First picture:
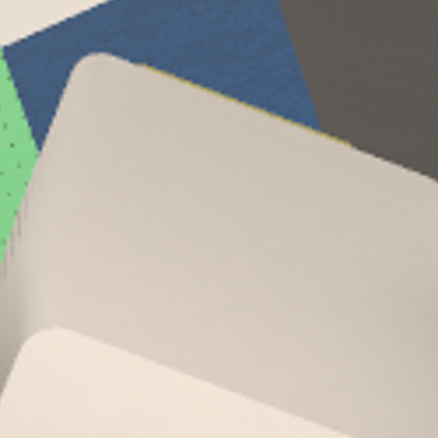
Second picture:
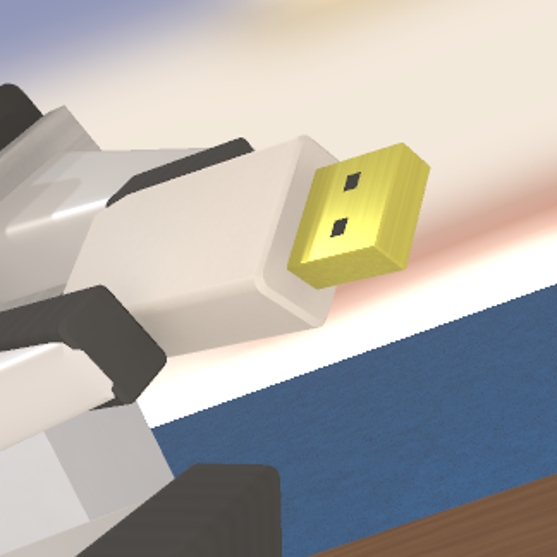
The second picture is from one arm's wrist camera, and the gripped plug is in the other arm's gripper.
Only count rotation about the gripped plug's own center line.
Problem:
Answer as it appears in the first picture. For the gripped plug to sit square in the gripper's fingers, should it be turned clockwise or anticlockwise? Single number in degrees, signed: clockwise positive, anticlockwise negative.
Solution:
-21

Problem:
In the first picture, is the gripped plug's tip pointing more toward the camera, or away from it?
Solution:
away

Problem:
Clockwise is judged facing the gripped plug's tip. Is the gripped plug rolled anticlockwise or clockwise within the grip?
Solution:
anticlockwise

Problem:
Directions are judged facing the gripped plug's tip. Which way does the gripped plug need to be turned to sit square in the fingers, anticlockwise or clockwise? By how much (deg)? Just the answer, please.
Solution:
21 deg clockwise
